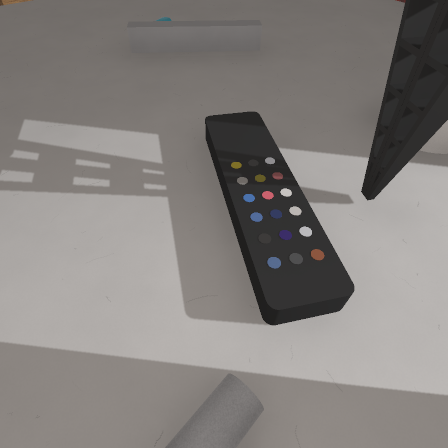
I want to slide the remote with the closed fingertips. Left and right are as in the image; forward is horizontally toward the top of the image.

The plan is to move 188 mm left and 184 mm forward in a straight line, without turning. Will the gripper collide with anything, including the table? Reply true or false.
true
